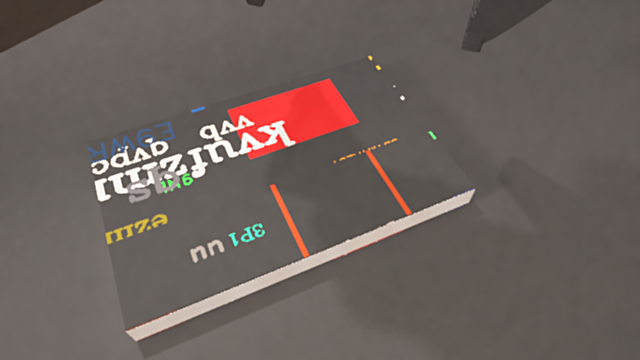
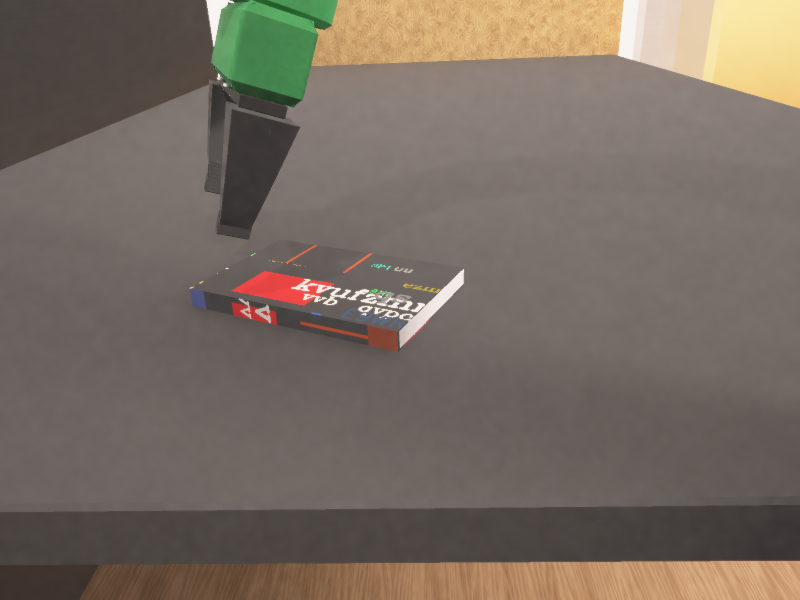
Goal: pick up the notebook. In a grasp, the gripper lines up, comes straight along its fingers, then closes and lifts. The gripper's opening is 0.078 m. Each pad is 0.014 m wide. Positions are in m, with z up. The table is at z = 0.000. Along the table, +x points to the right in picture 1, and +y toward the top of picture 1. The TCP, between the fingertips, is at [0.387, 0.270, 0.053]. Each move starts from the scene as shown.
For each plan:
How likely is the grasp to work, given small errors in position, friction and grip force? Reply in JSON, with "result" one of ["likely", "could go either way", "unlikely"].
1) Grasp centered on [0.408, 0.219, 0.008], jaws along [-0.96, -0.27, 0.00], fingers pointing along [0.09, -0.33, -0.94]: {"result": "unlikely"}
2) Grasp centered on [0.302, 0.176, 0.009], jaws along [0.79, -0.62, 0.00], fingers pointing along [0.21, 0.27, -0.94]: {"result": "unlikely"}
